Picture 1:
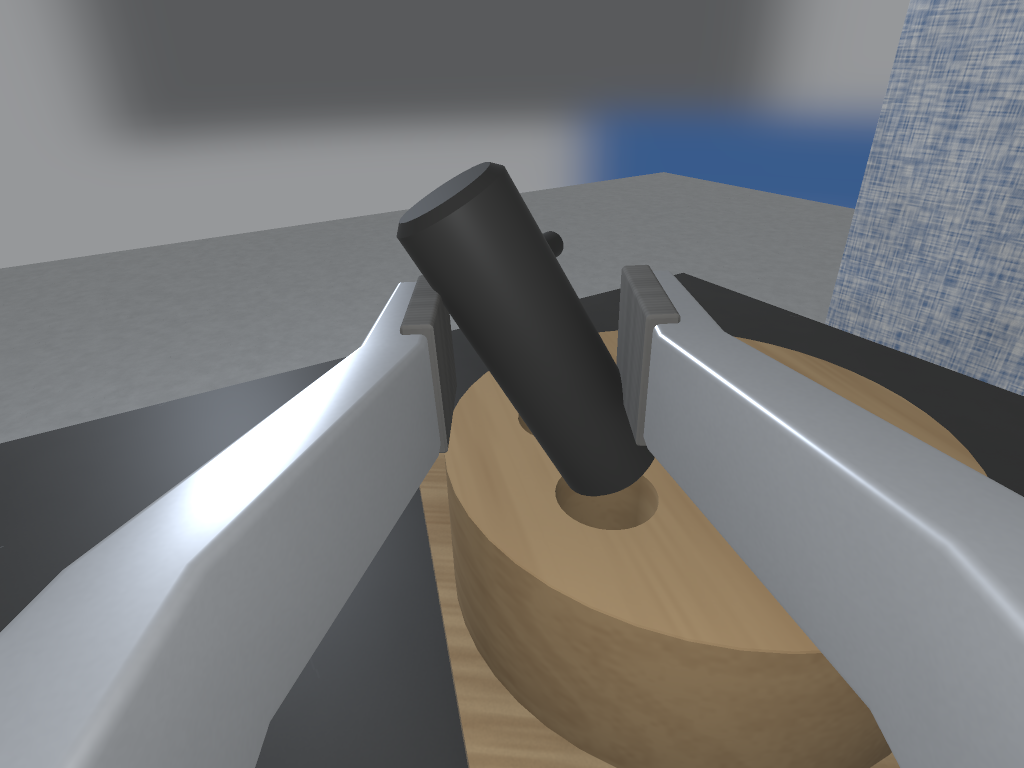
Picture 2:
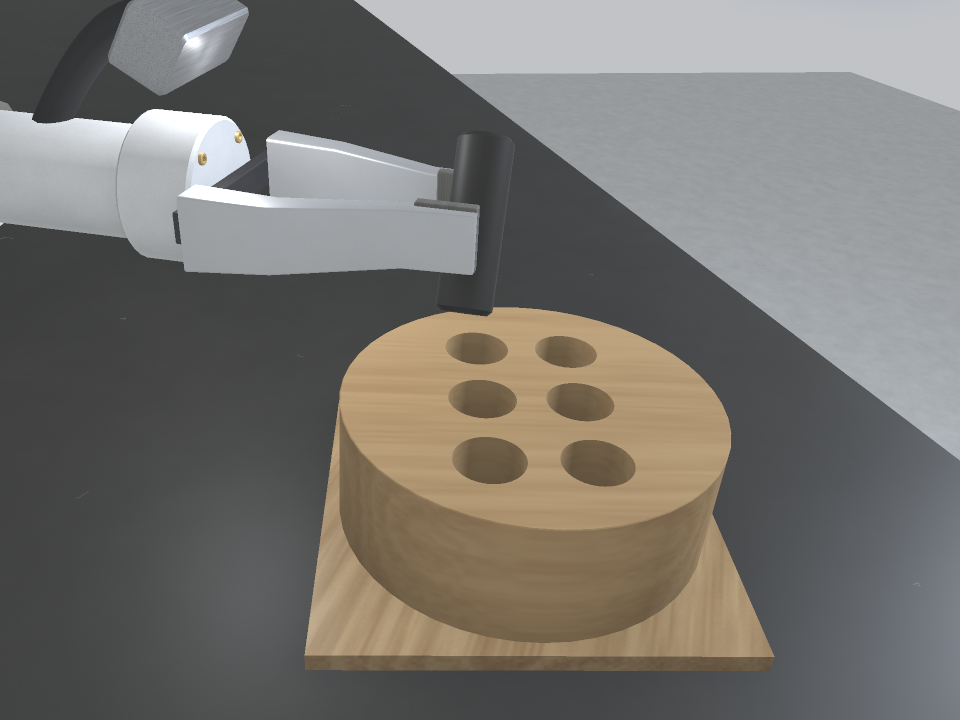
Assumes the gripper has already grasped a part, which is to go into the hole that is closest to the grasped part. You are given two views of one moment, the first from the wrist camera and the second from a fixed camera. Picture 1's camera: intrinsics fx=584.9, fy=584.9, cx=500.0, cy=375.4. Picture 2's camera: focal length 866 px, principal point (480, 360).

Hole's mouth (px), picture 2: (476, 348)
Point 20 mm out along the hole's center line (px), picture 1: (611, 427)
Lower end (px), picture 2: (463, 313)
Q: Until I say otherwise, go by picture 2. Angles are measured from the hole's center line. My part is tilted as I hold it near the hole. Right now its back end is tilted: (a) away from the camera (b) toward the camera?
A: a
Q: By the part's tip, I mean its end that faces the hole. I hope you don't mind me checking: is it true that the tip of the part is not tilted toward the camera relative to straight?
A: No
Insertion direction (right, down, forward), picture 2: [-0.08, 0.85, 0.51]
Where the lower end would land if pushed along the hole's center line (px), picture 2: (460, 345)
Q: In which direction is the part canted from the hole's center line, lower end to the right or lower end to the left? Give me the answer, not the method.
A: Left
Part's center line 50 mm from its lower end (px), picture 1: (503, 286)
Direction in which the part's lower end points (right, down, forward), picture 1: [0.51, 0.75, 0.43]
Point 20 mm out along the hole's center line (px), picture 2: (480, 304)
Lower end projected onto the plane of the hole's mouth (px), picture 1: (608, 512)
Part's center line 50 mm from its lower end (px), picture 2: (480, 189)
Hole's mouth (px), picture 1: (606, 493)
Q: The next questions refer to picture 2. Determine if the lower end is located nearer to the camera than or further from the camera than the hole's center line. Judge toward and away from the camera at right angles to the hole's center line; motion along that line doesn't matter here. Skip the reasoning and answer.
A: Further
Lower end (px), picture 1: (613, 462)
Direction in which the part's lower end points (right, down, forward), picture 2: [-0.13, 0.99, 0.03]
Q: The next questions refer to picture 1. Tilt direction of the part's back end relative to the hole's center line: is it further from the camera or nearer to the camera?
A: Nearer
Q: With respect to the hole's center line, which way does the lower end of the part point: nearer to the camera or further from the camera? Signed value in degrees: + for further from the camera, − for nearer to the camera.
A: 7.9
